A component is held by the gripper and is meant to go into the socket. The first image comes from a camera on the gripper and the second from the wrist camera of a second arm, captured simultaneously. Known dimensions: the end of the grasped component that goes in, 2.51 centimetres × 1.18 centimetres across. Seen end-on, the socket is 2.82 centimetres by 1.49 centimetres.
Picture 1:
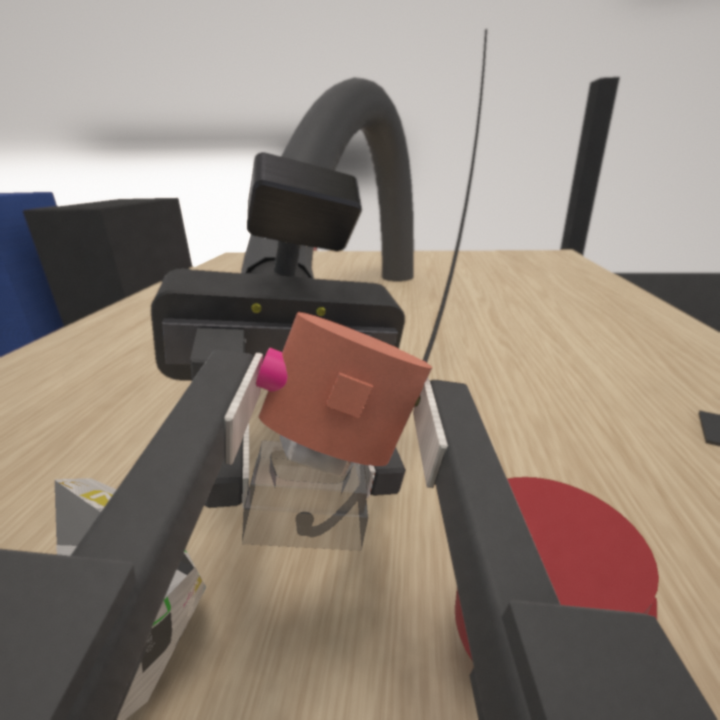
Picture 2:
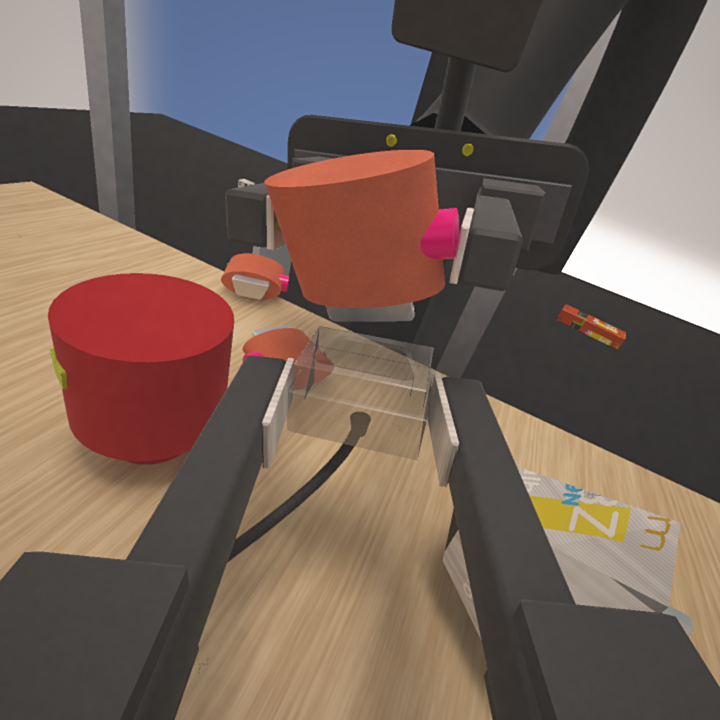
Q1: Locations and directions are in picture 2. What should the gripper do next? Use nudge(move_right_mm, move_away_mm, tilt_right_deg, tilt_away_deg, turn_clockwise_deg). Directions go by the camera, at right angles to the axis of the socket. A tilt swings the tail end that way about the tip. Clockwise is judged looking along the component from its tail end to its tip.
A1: nudge(-0.7, -9.6, 16, 8, -3)
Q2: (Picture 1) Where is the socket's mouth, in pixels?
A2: (311, 464)
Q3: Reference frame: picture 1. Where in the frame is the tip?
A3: (316, 459)
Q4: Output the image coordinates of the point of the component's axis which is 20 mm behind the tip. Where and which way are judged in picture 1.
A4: (340, 401)
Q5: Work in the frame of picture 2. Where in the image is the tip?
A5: (375, 309)
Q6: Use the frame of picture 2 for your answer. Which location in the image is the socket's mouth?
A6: (367, 354)
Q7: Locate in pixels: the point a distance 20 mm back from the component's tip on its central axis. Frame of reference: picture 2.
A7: (361, 246)
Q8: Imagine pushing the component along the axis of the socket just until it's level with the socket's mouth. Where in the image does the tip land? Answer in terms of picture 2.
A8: (371, 338)
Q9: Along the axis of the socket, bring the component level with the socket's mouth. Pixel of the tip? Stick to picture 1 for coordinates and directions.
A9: (312, 484)
